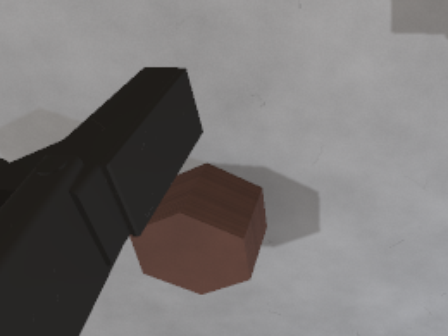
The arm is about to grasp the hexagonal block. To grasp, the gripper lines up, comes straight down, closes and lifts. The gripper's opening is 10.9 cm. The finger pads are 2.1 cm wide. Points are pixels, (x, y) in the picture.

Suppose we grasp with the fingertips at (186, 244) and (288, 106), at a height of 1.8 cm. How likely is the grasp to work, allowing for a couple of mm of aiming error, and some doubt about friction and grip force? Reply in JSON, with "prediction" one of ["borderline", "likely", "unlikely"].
{"prediction": "unlikely"}
